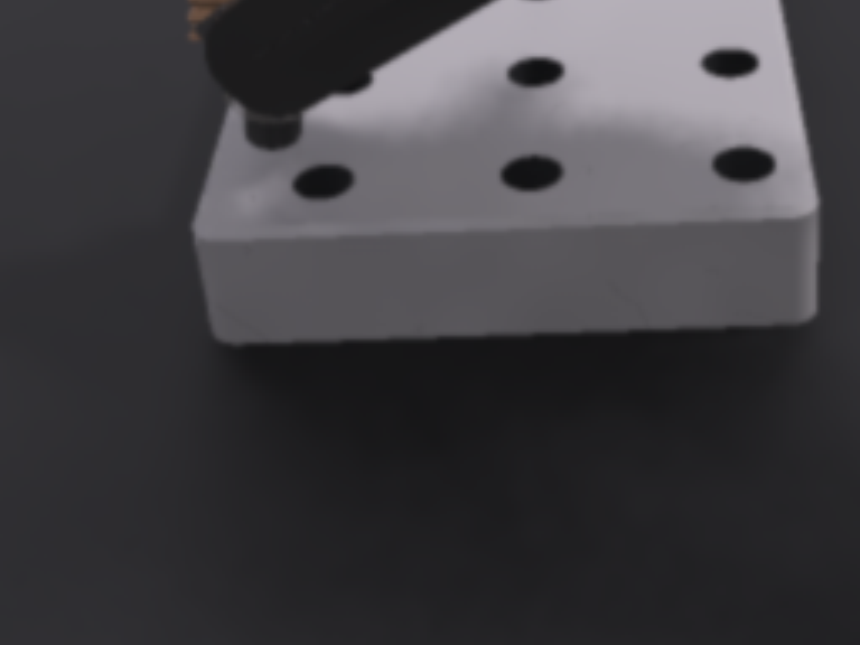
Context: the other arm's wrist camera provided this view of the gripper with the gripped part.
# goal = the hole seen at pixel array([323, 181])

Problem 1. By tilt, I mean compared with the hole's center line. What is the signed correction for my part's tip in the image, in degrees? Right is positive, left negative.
7°
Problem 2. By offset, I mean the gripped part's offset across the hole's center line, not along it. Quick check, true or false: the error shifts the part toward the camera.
False
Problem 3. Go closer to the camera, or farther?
Closer.
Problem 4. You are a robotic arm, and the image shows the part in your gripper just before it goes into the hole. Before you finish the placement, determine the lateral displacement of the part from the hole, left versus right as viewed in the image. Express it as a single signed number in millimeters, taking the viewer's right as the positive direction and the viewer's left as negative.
-6.8 mm
